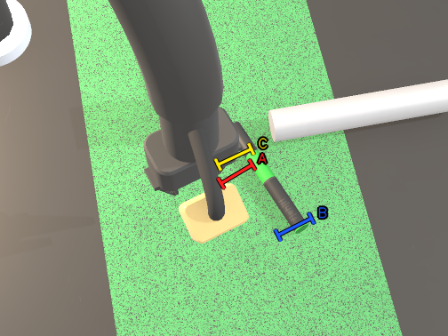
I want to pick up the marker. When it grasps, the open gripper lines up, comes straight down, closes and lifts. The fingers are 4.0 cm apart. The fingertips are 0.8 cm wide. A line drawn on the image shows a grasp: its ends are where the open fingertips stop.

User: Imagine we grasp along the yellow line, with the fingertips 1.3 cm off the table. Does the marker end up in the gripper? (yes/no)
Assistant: no
